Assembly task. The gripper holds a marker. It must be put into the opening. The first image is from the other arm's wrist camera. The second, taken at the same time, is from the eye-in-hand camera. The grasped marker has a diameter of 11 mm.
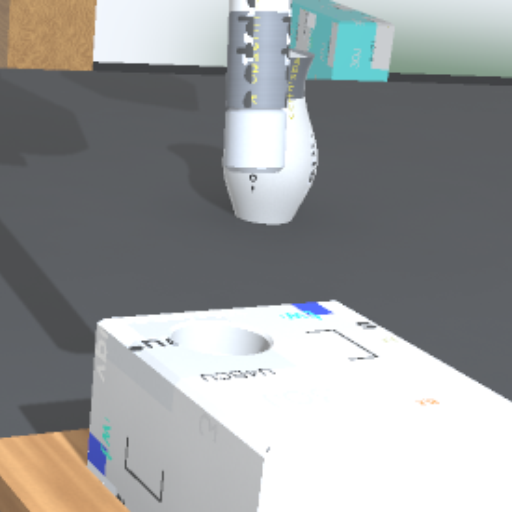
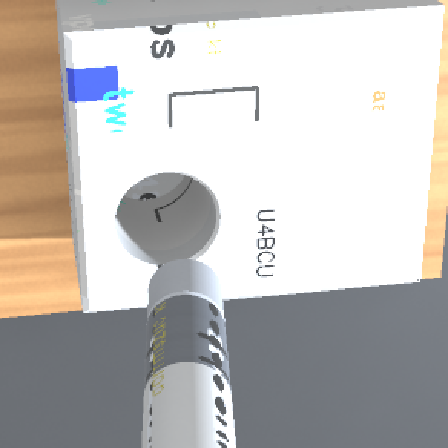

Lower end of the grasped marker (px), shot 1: (253, 171)
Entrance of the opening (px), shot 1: (220, 337)
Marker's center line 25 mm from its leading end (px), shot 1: (259, 28)
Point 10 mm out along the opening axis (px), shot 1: (226, 286)
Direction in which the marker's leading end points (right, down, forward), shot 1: [-0.01, 0.96, 0.27]
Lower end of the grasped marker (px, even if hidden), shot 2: (184, 287)
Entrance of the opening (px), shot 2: (166, 221)
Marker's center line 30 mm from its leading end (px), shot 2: (187, 410)
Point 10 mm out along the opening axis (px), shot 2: (175, 246)
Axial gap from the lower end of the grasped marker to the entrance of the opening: 31 mm
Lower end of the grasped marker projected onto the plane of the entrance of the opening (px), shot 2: (156, 201)
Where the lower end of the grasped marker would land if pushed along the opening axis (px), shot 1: (236, 332)
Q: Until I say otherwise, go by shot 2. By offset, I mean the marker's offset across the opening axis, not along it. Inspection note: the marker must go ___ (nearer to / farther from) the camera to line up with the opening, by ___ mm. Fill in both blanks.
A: Farther from, 5 mm
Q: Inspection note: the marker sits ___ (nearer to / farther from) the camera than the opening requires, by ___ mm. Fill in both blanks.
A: Nearer to, 5 mm
